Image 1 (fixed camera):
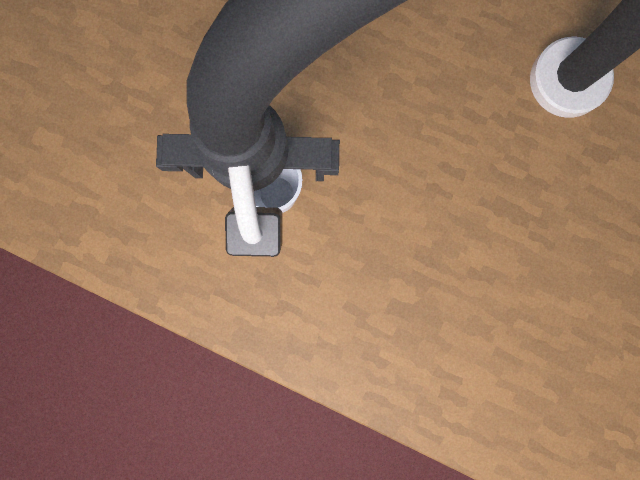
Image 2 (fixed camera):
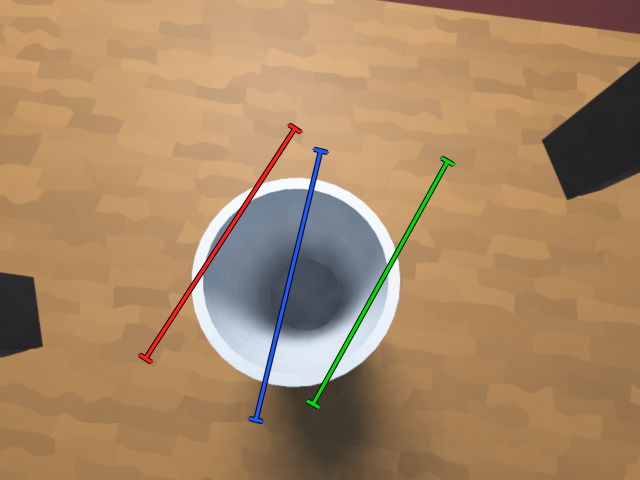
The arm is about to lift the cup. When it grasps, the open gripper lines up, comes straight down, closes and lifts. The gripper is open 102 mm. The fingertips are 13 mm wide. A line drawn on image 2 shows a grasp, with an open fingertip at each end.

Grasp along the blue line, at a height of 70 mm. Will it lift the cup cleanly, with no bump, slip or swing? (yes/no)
yes
